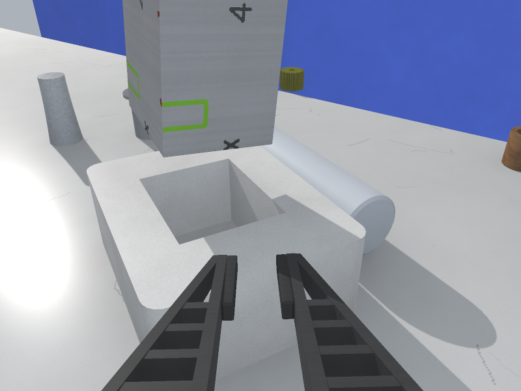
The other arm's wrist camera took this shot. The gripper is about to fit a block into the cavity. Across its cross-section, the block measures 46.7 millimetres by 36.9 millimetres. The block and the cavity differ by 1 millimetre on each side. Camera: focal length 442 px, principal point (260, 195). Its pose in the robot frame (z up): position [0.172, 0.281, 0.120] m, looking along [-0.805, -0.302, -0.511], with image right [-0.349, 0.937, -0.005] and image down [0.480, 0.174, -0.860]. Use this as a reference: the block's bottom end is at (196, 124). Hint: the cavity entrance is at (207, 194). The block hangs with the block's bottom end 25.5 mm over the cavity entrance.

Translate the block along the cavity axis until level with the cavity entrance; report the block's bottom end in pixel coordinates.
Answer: (201, 186)
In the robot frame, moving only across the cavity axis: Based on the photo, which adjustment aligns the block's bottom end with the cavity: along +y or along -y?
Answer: +y
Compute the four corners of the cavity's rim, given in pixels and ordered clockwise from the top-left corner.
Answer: (139, 179), (228, 158), (286, 212), (179, 244)
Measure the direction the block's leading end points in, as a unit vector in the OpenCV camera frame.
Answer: [-0.09, 0.86, 0.50]
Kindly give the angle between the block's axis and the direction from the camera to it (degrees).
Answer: 68°
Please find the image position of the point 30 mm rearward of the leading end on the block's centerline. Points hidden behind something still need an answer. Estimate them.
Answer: (197, 36)
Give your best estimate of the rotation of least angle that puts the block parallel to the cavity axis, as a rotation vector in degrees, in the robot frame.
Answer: [5, 2, 0]
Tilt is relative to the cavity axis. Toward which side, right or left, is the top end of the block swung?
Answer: right
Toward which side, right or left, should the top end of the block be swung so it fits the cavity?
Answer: left
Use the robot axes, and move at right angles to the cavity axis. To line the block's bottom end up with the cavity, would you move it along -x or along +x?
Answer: +x
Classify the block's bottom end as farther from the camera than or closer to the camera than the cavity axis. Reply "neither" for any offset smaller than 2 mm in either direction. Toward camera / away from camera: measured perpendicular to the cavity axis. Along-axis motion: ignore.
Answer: farther
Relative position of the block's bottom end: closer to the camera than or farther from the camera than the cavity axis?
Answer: farther
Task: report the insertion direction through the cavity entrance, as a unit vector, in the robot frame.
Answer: [0.00, 0.00, -1.00]
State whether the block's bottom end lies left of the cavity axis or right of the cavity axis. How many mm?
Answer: left, 2 mm
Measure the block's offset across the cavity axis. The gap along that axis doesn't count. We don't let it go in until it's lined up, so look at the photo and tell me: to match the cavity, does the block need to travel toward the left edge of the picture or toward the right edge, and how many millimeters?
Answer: Toward the right edge, 2 mm
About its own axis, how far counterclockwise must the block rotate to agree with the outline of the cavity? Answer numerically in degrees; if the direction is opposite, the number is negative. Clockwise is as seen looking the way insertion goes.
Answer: 2
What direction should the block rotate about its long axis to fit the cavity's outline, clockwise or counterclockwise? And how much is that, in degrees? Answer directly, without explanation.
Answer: counterclockwise, 2°
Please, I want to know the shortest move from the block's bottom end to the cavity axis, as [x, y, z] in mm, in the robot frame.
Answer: [4.8, 5.1, 0.0]
